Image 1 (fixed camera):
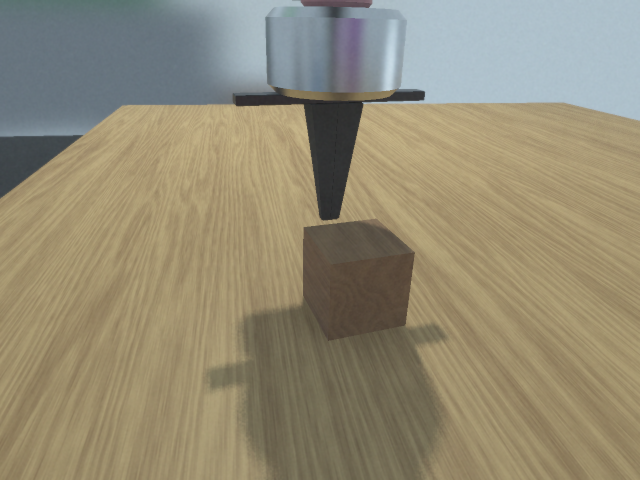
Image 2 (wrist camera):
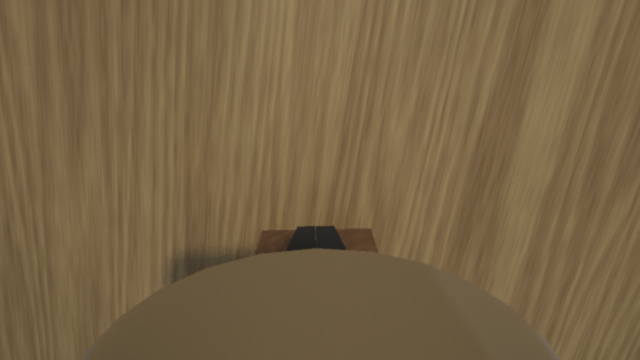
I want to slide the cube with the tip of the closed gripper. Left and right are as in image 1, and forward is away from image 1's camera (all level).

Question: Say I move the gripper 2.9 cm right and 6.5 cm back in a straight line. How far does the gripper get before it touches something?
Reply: About 1.9 cm
